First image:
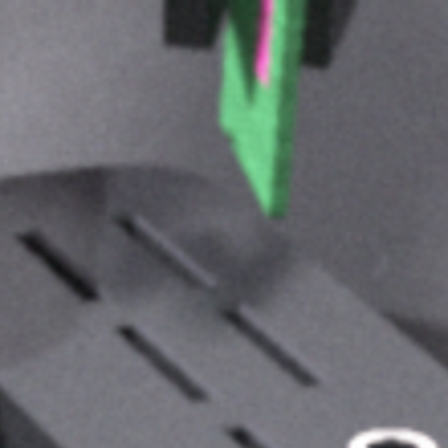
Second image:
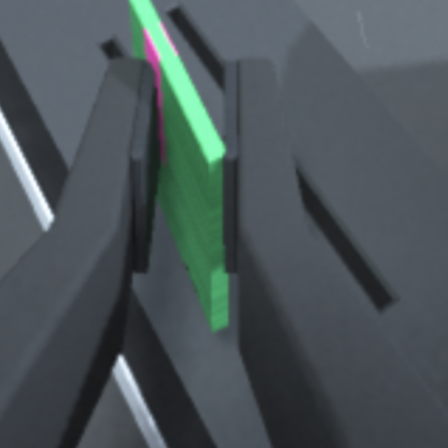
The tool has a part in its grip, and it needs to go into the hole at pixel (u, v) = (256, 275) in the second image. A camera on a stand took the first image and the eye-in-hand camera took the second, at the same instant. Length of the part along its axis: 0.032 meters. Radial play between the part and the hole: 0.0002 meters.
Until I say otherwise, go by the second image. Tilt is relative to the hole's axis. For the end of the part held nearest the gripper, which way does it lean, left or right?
left

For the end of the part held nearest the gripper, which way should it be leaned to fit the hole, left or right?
right

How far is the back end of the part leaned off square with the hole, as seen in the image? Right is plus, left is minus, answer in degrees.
-5°

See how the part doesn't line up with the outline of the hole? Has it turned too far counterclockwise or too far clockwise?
clockwise

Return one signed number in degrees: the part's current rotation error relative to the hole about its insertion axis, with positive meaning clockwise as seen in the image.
10

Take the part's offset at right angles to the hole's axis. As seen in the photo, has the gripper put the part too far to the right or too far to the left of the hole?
It has put it too far to the left.

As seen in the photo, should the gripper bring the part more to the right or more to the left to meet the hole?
It should bring it more to the right.

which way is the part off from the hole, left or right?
left

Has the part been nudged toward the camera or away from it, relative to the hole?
Toward it

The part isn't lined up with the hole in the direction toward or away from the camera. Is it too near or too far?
Too near

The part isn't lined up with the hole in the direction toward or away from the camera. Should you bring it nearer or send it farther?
Farther

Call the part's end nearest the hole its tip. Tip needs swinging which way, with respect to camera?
Away from the camera.

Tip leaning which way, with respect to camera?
Toward the camera.

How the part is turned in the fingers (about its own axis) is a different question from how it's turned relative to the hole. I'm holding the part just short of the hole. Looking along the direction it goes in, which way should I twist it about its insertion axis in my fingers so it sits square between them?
Clockwise

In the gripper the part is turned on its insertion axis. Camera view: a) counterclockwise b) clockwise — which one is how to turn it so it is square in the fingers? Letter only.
b

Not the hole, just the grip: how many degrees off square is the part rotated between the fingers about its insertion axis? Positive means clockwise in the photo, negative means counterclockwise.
-25°
